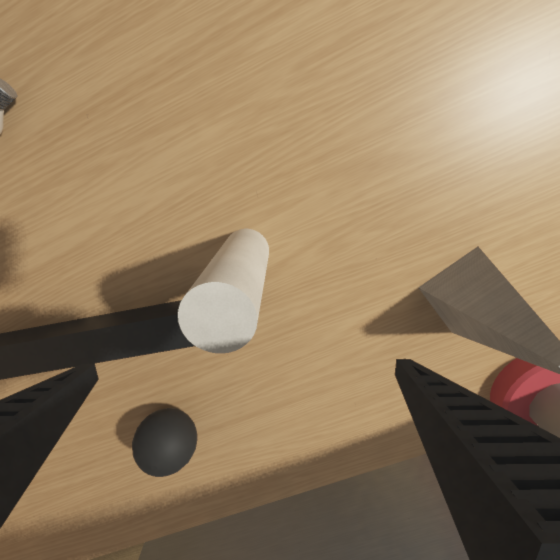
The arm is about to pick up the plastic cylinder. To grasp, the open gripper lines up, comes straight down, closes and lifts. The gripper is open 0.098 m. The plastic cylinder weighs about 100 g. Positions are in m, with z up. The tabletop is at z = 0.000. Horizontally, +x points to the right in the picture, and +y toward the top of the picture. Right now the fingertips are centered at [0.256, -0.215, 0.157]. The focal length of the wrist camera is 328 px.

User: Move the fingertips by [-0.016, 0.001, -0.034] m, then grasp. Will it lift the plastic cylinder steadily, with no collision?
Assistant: No
